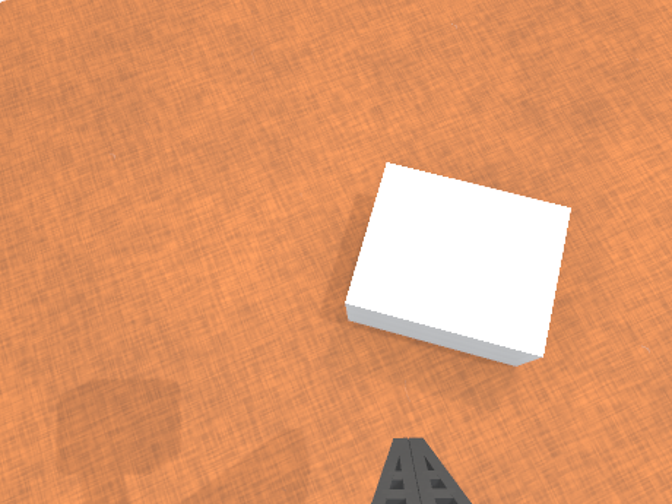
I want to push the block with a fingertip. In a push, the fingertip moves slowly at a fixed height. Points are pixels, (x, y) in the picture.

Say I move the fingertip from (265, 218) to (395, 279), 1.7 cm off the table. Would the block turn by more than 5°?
Yes
